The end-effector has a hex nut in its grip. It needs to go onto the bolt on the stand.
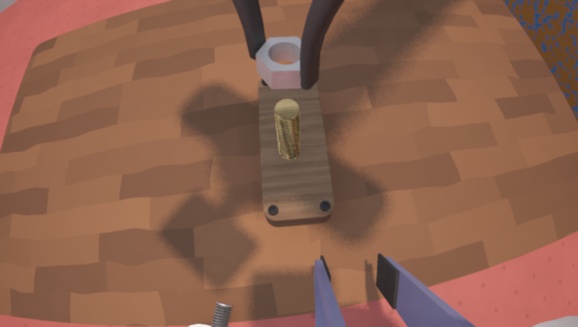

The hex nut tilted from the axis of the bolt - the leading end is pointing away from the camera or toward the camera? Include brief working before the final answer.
Leading end at (284, 71)
10 mm back along its center line: (285, 53)
If it were straight, that would be at (283, 54)
The difference has a component of 1.4 px away from the camera
At about 1.89 px/mm, that's 1.4 / 1.89 = 0.7 mm
Its back end leans asin(0.7 / 10) = 4° that way, so its leading end points toward the camera
So: Toward
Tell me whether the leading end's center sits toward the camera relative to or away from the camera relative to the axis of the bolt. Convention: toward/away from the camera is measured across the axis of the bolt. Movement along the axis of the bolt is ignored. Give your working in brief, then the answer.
Leading end at (284, 71), bolt at (286, 108)
Gap along the axis ≈ 22.4 mm
Pushed straight on, it lands at (286, 102)
Its miss has a component of 5.9 px away from the camera
Scale that way ≈ 1.8 px/mm
Offset = 5.9 / 1.8 = 3.3 mm
So: Away
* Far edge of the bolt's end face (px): (286, 98)
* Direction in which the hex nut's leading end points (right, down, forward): [-0.03, 0.47, 0.88]
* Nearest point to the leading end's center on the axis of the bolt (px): (285, 77)
